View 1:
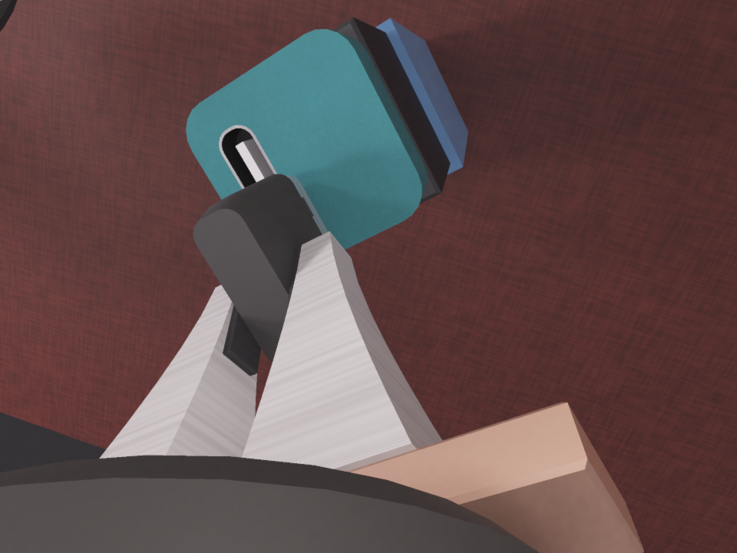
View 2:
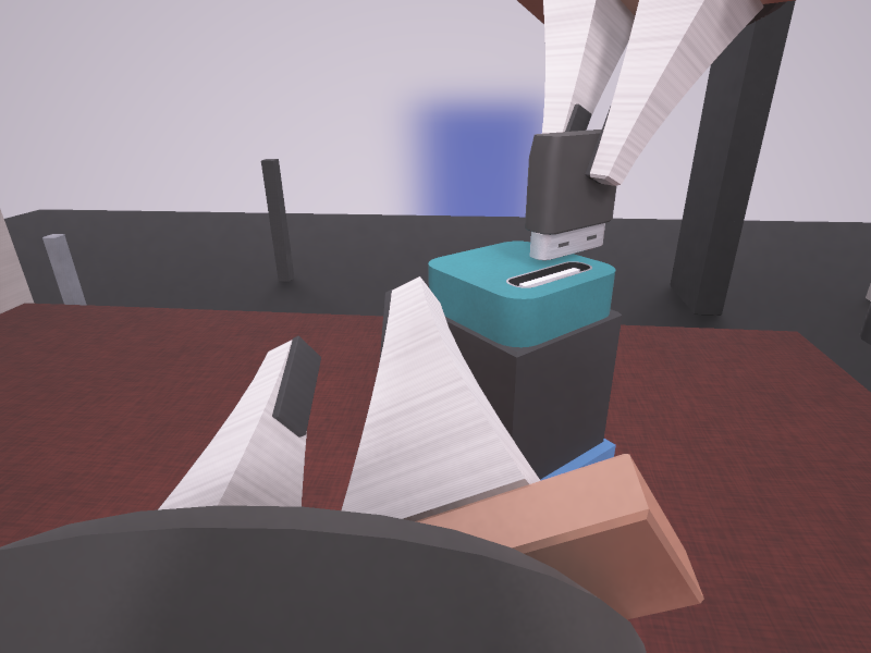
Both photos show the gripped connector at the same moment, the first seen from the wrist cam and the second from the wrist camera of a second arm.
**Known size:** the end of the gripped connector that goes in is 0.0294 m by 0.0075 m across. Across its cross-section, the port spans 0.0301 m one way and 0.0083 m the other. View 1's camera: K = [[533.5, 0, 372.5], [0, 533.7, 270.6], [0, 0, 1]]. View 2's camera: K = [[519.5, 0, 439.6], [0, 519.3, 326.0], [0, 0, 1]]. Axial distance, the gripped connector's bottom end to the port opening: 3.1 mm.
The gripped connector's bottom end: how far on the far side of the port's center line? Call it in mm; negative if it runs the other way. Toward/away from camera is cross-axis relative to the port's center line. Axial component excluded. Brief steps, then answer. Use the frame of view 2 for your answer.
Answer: View 2: leading end at (567, 250), port at (550, 273)
View 1: leading end at (312, 234), port at (264, 189)
Let g be the gap along the axis, d the offset away from view 2's camera, and s the offset to the right in view 2
s ≈ 4.2 mm
In view 2 it looks 7.6 mm out along the axis: 0.95 g + 0.32 d = 7.6
In view 1 it looks 14.1 mm across the axis (down is positive): 0.76 d + 0.65 s = 14.1
Solving: g = 3.0 mm, d = 15.0 mm
=> 15.0
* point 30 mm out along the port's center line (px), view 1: (203, 222)
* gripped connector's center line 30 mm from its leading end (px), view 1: (265, 281)
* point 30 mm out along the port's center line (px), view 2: (559, 167)
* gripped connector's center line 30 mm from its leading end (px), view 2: (576, 149)
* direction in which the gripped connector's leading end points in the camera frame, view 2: [0.01, 0.91, 0.41]
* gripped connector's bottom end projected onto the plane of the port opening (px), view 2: (566, 259)
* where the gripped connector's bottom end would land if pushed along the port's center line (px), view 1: (316, 231)
